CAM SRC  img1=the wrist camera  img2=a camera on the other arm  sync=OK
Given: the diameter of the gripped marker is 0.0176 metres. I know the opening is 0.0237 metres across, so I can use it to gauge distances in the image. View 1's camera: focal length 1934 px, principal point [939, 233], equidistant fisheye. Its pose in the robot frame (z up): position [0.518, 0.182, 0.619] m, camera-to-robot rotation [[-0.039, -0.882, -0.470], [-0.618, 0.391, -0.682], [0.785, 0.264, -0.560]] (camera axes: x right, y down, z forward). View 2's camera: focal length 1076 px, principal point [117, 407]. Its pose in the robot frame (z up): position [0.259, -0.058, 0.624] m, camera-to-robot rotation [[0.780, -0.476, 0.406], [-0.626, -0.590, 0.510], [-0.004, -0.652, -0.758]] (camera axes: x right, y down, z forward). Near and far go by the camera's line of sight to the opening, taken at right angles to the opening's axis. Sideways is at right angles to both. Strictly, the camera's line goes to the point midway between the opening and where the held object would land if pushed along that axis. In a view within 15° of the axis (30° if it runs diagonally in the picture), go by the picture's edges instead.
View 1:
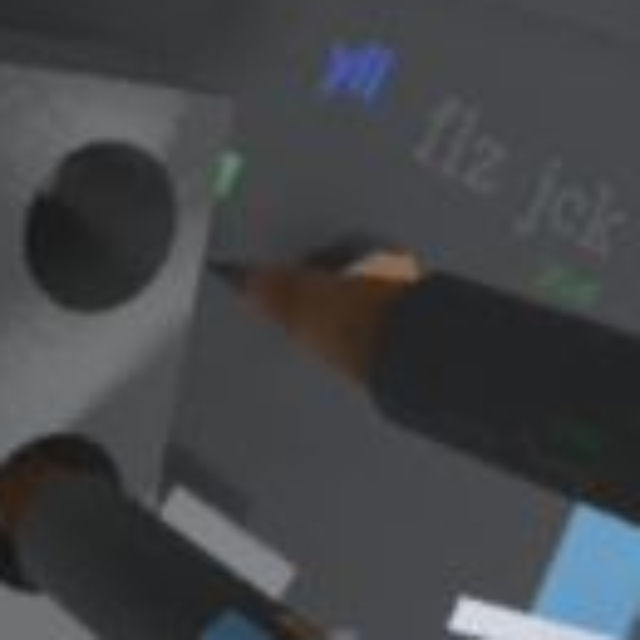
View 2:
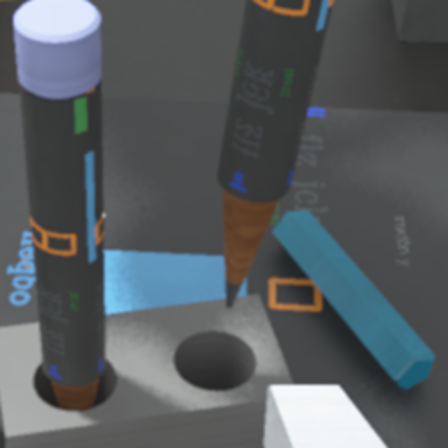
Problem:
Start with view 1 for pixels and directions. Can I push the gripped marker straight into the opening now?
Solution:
No. Tilt the gripped marker's back end 4° toward the bottom of the picture, pivoting on its leading end. Move the gripped marker 2.5 mm toward the bottom of the picture. Then guide it straight in.
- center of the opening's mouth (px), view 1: [102, 227]
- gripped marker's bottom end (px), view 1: [213, 266]
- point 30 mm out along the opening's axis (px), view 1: [219, 293]
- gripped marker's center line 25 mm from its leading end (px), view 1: [334, 314]
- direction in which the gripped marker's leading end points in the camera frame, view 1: [-0.81, -0.20, 0.55]
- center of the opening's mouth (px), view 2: [214, 360]
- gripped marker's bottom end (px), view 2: [229, 306]
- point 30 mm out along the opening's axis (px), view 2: [222, 282]
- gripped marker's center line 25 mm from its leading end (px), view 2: [243, 234]
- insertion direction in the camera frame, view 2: [0.00, 0.65, 0.76]
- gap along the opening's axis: 23.5 mm
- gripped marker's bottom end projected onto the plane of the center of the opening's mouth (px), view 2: [222, 366]
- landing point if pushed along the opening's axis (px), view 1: [121, 216]

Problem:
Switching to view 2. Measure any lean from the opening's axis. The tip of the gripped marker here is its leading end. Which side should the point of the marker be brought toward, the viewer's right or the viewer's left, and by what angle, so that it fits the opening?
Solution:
The viewer's right, 4°

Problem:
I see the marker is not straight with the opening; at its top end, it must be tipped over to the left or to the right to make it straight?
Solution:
It must be tipped to the left.
